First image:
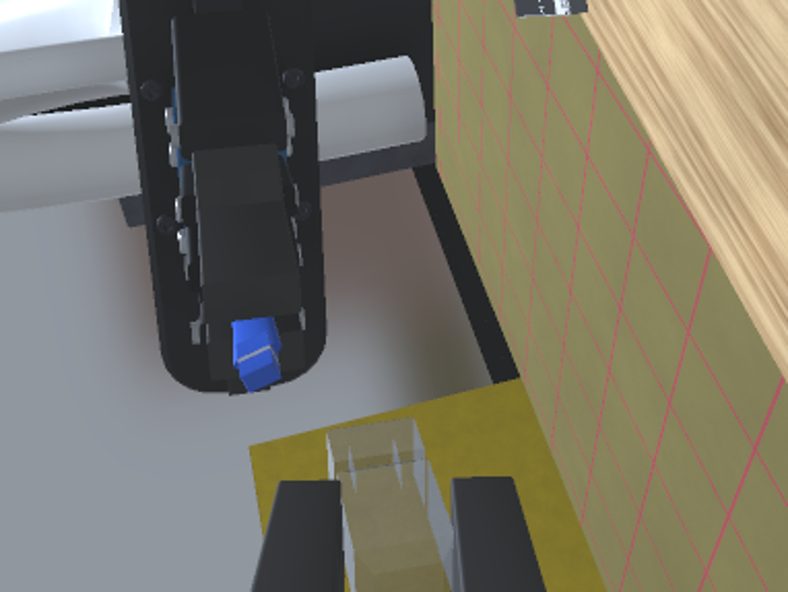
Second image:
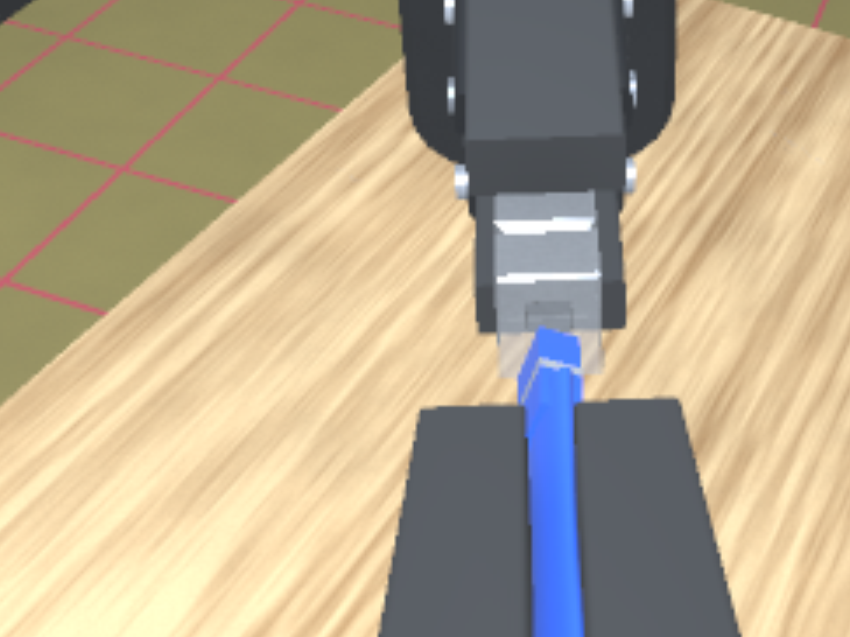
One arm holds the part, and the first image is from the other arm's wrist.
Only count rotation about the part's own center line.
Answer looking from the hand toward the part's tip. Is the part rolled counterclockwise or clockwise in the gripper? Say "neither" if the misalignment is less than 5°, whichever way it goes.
clockwise
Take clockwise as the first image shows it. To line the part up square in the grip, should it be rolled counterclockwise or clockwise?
clockwise
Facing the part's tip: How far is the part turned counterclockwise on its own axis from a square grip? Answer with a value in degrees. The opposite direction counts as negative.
21
